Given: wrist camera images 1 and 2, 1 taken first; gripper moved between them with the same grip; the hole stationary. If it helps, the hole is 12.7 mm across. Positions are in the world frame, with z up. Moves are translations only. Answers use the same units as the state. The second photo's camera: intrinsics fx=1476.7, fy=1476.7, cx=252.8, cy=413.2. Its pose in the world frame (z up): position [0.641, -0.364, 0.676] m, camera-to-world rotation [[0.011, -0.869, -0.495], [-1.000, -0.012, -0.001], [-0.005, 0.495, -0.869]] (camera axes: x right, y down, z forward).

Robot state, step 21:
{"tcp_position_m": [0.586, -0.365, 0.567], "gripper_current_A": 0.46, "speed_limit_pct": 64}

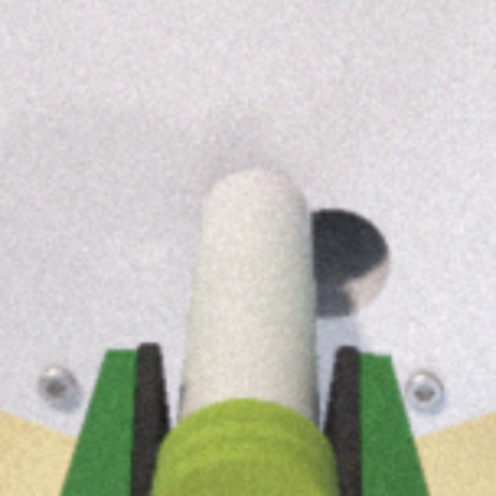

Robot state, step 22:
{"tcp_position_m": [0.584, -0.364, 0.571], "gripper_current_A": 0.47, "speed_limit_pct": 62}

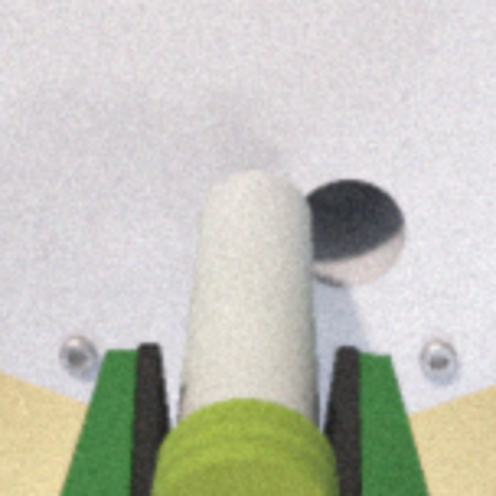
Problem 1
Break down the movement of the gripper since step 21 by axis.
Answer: [-0.002, 0.001, 0.004]
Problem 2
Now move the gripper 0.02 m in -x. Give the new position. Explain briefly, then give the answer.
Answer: Now at [0.584, -0.364, 0.571]
Move by [-0.020, 0.000, 0.000]
x: 0.584 - 0.020 = 0.564
y: -0.364 + 0.000 = -0.364
z: 0.571 + 0.000 = 0.571
=> [0.564, -0.364, 0.571]
